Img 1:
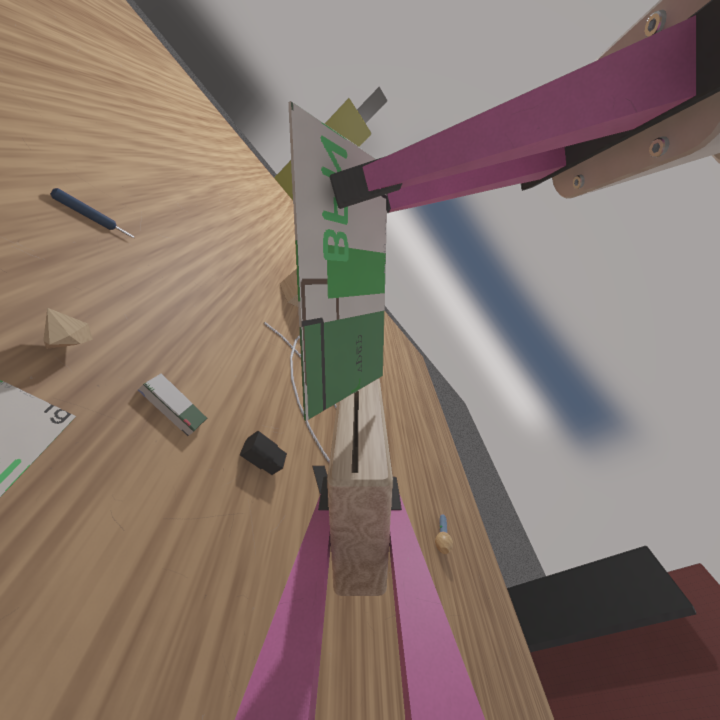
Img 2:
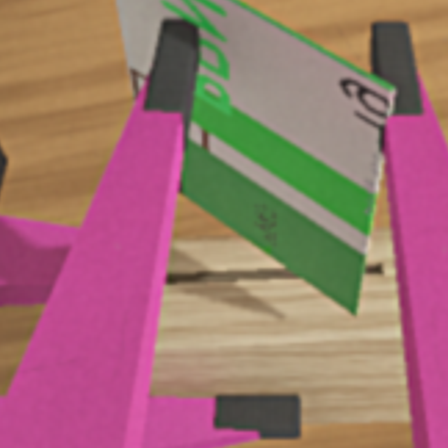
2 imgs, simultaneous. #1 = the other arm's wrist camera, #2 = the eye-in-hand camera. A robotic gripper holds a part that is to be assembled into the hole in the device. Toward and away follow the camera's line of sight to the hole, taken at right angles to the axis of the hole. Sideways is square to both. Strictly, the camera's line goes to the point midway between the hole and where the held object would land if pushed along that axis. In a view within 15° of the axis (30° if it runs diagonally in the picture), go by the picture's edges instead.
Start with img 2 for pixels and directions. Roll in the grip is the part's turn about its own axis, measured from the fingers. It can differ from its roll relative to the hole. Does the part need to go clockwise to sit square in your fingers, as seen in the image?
No
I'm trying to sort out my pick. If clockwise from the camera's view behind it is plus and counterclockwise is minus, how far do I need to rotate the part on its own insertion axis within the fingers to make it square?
-31°
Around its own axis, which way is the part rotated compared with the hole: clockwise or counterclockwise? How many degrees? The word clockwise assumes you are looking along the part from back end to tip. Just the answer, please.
Clockwise, 31 deg
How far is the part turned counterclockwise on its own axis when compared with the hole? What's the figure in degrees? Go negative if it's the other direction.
-31
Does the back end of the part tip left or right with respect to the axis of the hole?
Right
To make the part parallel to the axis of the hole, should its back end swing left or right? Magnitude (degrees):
Left, 7 deg
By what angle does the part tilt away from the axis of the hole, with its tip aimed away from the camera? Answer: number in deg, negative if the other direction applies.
+3
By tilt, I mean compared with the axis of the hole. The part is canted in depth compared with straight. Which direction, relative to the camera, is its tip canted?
Away from the camera
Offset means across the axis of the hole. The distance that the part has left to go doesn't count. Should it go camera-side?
Yes.
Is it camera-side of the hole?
No.
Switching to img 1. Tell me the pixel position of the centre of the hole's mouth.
[355, 423]
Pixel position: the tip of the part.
[350, 394]
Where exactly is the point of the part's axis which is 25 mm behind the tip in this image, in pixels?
[350, 331]
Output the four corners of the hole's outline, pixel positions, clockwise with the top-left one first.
[354, 391], [358, 391], [358, 472], [351, 472]
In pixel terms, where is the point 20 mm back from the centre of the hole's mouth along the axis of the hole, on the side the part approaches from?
[355, 380]
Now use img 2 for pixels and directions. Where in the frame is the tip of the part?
[246, 237]
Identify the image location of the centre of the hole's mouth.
[259, 274]
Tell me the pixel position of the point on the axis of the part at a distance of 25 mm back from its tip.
[243, 183]
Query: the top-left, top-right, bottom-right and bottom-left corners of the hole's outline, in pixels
[139, 274], [382, 263], [383, 274], [137, 285]
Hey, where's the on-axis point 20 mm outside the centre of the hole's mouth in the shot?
[245, 235]
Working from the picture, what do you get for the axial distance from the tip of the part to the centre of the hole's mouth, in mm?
14.2 mm
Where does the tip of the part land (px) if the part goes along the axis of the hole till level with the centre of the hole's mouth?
[255, 264]
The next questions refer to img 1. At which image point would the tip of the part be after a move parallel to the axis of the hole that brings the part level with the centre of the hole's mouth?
[351, 424]
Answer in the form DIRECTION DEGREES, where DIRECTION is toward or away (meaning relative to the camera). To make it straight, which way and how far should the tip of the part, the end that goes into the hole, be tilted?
away 8
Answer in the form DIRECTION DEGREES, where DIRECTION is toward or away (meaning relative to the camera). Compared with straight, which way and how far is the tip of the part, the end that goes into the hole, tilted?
toward 8
